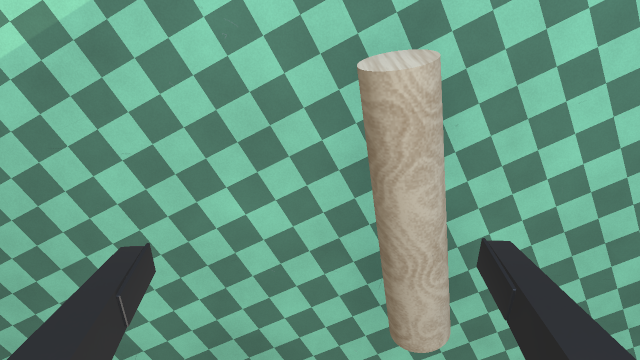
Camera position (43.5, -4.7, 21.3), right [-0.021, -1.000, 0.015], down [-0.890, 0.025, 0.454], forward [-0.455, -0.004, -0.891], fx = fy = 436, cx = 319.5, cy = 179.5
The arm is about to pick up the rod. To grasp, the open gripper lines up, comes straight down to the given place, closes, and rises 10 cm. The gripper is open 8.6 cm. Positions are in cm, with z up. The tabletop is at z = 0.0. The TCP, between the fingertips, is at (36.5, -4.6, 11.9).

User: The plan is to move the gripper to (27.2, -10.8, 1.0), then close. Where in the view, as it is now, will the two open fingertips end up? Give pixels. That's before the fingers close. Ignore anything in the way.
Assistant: (350, 268) and (497, 266)

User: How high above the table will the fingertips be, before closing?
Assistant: 1.0 cm

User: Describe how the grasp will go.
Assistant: It's held firmly, and lifts cleanly.

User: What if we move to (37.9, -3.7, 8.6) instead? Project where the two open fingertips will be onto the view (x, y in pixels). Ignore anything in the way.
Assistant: (150, 157) and (421, 153)

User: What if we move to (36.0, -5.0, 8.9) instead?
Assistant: (198, 212) and (458, 208)

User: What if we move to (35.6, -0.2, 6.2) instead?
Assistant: (90, 190) and (311, 187)
